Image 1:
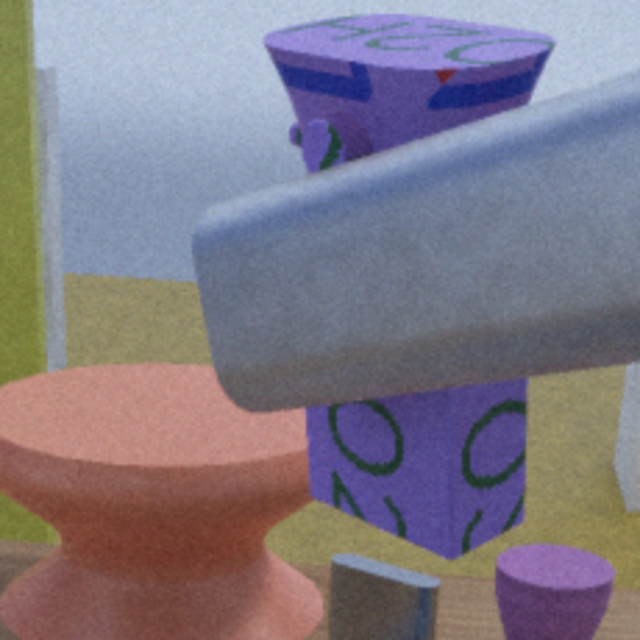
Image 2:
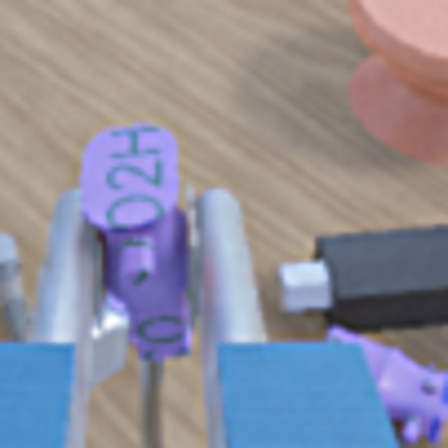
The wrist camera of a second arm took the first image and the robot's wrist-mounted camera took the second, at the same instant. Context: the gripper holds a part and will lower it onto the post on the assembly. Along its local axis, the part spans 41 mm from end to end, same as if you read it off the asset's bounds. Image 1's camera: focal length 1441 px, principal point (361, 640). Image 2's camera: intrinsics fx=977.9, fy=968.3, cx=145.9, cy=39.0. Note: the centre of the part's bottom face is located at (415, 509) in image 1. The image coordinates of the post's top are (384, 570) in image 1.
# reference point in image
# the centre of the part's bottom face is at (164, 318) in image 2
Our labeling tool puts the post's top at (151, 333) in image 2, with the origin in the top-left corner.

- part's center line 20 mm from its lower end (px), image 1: (410, 301)
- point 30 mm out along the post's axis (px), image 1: (406, 243)
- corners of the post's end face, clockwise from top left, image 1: (326, 559), (342, 551), (444, 580), (429, 589)
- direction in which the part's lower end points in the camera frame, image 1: [0.04, 0.84, 0.54]
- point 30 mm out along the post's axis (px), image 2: (152, 229)
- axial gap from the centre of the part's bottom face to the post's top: 6 mm
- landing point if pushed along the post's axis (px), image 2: (164, 336)
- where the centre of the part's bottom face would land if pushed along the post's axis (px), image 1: (411, 566)

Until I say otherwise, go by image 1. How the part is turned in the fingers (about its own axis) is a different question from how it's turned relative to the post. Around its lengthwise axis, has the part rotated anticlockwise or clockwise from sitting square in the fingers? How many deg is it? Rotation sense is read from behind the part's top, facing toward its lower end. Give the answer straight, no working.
0.2 degrees anticlockwise

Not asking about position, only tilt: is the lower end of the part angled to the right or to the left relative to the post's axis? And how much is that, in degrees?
4.9 degrees right

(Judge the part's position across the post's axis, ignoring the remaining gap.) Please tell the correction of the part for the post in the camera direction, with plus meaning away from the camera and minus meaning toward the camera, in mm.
-1 mm

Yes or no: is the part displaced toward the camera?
No

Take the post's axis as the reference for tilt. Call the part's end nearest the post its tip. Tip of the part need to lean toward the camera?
Yes

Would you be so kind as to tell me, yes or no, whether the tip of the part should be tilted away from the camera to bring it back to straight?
No

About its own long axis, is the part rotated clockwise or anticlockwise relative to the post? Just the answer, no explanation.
clockwise

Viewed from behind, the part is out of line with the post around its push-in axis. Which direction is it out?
Clockwise
